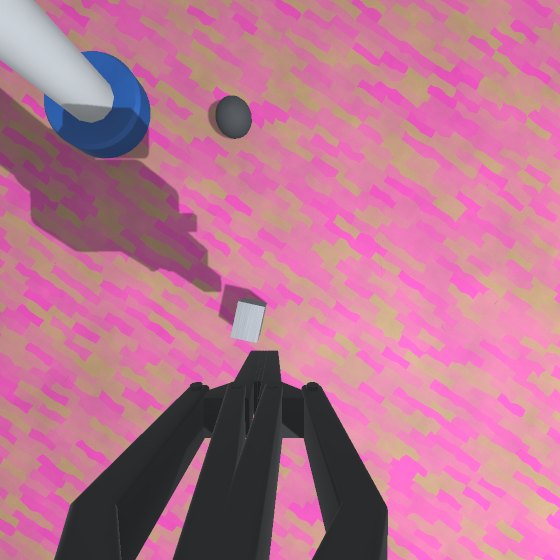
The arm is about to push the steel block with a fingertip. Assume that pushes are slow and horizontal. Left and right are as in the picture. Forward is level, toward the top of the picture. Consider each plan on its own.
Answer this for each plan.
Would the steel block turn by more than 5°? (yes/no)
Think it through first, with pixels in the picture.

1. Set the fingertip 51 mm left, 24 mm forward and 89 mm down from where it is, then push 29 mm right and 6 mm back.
Center of mass: [250, 318]
Path: [218, 304] to [248, 311]
Looking along the push, its line passes 6 mm left of the center of mass.
Pushing on the left turns it clockwise.
Answer: yes

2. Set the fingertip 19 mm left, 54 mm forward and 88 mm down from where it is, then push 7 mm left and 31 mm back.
Center of mass: [250, 318]
Path: [251, 272] to [243, 305]
Looking along the push, its line passes 9 mm right of the center of mass.
Pushing on the right turns it counterclockwise.
Answer: yes

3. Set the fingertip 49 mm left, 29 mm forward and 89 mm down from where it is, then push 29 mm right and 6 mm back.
Center of mass: [250, 318]
Path: [220, 299] to [250, 305]
Looking along the push, its line passes 11 mm left of the center of mass.
Pushing on the left turns it clockwise.
Answer: yes

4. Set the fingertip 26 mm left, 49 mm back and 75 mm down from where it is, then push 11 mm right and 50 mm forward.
Center of mass: [250, 318]
Path: [241, 387] to [253, 332]
Looking along the push, its line passes 6 mm right of the center of mass.
Pushing on the right turns it counterclockwise.
Answer: yes

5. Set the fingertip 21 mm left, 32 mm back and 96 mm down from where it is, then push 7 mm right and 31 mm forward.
Center of mass: [250, 318]
Path: [250, 360] to [256, 329]
Looking along the push, its line passes 8 mm right of the center of mass.
Pushing on the right turns it counterclockwise.
Answer: yes
